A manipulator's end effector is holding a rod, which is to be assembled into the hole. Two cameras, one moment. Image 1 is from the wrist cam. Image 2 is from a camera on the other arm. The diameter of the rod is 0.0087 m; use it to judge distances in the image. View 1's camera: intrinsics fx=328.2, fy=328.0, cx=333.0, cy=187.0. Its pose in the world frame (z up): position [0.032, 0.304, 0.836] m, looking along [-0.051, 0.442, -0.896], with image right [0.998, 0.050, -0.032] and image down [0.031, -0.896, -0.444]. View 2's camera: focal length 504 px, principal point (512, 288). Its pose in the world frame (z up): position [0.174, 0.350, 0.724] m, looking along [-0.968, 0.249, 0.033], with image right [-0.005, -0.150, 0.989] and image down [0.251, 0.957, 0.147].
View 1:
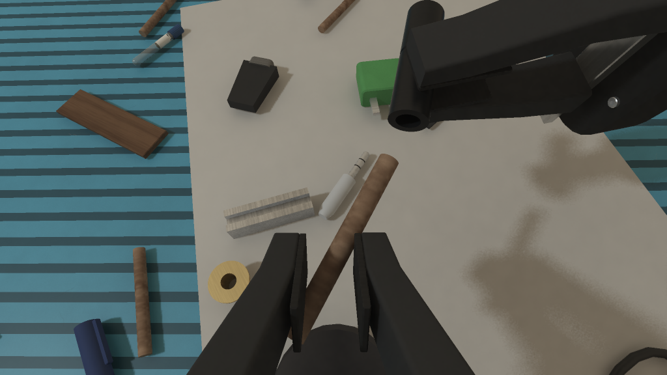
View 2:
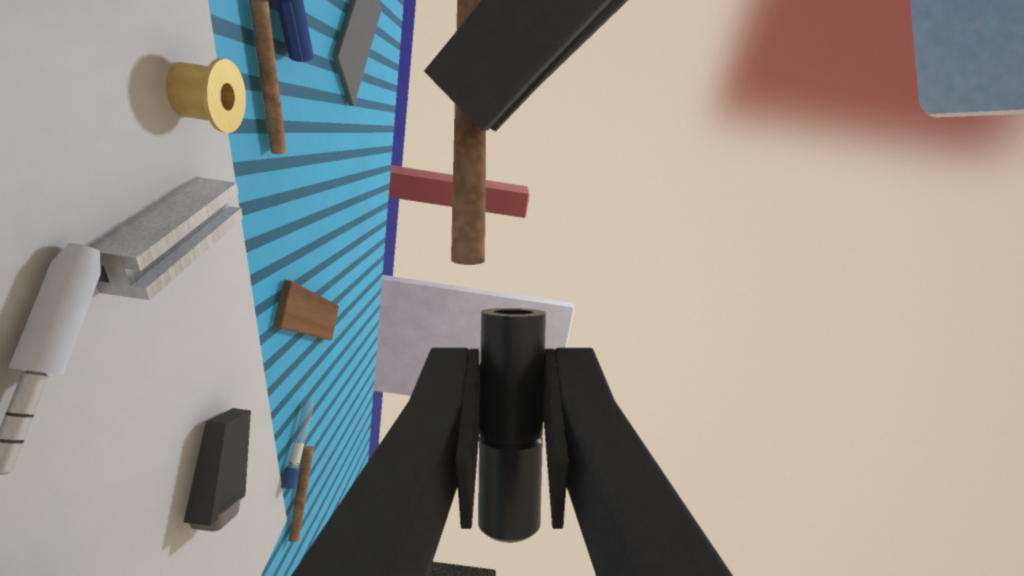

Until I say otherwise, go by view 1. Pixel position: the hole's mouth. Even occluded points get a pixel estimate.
(408, 121)
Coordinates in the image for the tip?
(389, 159)
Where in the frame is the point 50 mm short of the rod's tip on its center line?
(331, 266)
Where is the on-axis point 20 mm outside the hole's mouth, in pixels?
(400, 167)
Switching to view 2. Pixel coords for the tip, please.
(468, 260)
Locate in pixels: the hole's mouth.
(513, 311)
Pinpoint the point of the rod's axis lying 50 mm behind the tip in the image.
(470, 85)
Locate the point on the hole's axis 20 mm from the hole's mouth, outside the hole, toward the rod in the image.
(515, 231)
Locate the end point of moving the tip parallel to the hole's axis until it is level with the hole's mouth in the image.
(467, 308)
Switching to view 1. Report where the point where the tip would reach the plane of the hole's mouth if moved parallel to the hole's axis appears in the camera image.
(393, 133)
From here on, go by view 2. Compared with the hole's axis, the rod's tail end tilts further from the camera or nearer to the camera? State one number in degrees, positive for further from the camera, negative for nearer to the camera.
17
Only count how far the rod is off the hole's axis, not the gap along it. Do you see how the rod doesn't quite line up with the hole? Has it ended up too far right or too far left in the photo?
It's ended up too far left.
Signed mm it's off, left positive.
12 mm
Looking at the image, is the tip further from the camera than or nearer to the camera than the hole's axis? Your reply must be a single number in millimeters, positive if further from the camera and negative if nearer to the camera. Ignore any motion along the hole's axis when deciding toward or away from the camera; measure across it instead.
5
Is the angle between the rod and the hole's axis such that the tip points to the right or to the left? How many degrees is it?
Right, 1°
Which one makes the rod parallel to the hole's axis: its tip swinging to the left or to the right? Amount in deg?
Left, 1°
